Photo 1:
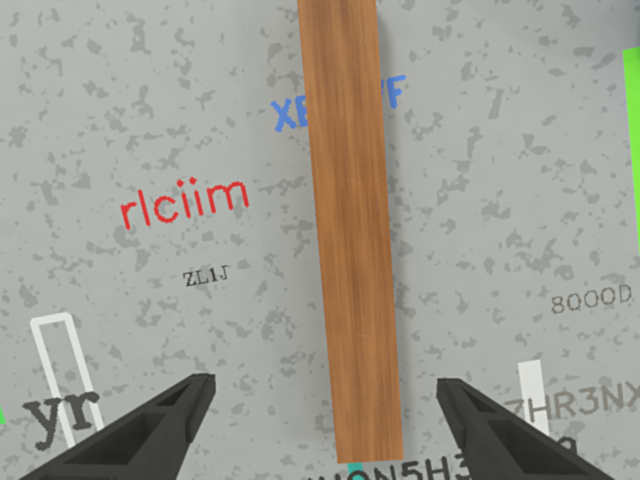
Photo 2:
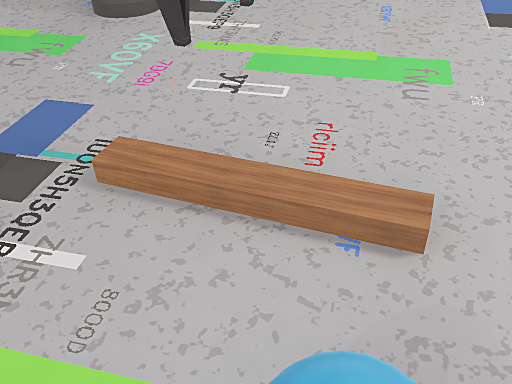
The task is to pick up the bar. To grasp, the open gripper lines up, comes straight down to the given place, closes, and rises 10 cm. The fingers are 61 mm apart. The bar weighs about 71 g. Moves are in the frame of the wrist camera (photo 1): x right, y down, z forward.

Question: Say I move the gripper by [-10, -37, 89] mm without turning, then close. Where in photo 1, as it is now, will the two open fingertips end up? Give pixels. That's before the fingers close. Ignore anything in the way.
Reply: [235, 246] and [368, 248]

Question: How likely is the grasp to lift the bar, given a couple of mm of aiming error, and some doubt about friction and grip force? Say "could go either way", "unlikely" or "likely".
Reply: unlikely

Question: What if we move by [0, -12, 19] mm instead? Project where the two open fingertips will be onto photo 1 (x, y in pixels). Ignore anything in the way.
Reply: [228, 328] and [422, 331]

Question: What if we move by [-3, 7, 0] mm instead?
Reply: [207, 407] and [427, 411]

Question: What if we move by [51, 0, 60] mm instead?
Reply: [376, 339] and [529, 342]
